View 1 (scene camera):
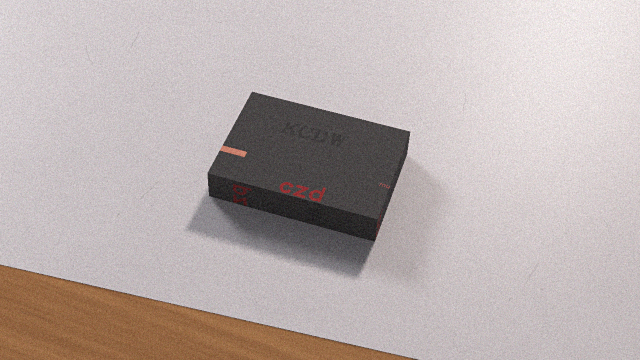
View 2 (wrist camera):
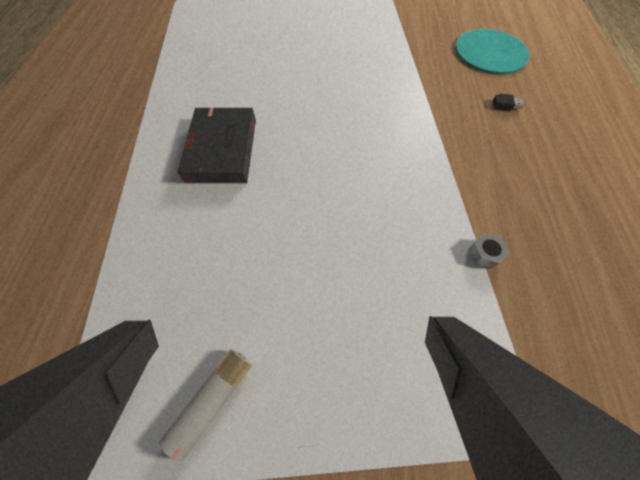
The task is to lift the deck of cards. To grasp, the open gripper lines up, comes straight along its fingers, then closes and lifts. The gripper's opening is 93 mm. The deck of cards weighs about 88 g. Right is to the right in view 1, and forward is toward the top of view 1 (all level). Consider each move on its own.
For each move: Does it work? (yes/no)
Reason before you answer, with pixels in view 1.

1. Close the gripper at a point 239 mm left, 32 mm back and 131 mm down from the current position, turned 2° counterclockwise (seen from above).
Open fingertips: [276, 235] and [324, 111]
Their height above the table: 9 mm
Way in: clear.
The fingers overlap it by 21 mm from their tips.
Width at the pads: 65 mm
Once gripped, the pads press on it head-on.
Weight: about 88 g
Center of mass: [310, 163]
The pads can hold that.
Answer: yes

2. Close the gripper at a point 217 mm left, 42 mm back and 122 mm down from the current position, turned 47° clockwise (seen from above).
Open fingertips: [261, 200] and [421, 147]
Their height above the table: 18 mm
Way in: clear.
The fingers overlap it by 8 mm from their tips.
They meet a corner or a slope.
That's too steep for friction to hold.
Answer: no
